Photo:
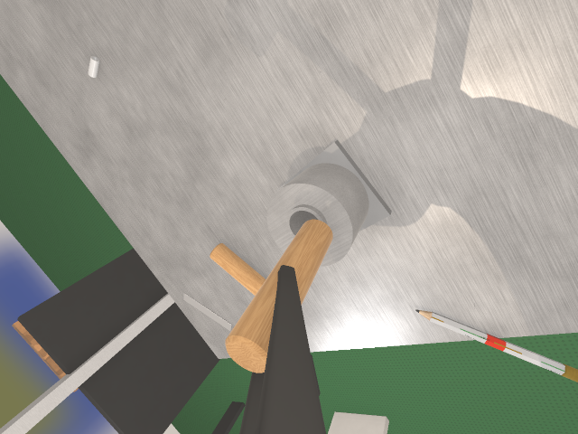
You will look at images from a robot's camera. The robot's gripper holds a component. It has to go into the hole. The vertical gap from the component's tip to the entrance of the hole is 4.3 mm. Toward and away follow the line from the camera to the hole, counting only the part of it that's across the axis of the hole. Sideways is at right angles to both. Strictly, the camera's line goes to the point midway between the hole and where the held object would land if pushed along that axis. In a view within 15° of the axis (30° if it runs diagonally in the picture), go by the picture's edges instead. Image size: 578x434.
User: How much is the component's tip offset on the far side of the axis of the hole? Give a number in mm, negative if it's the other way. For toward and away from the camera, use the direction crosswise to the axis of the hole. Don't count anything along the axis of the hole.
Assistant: -6.4
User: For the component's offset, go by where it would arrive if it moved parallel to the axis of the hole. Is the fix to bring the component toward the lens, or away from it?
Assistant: Away from the lens, 6.4 mm.
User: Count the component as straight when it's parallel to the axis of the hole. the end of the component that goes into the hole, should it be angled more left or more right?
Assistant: right
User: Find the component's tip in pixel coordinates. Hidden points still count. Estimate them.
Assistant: (317, 232)
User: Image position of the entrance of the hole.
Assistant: (305, 226)
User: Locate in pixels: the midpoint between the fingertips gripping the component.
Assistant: (278, 289)
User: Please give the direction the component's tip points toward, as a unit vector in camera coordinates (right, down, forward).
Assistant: [0.39, -0.50, 0.78]
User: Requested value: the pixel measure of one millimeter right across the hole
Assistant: 1.4
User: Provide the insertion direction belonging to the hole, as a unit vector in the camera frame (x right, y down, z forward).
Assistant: [0.45, -0.44, 0.78]
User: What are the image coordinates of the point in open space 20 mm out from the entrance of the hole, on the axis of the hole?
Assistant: (292, 240)
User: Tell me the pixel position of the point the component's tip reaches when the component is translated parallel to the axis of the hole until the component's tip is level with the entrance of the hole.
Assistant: (319, 229)
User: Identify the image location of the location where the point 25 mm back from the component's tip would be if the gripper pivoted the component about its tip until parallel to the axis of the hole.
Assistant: (302, 251)
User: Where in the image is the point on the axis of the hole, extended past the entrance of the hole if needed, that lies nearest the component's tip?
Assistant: (302, 229)
